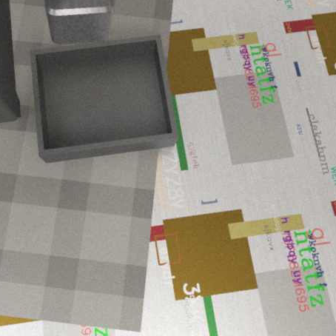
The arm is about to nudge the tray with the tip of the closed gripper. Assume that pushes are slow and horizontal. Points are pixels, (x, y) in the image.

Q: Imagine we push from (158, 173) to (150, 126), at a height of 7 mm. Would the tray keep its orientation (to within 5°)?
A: No
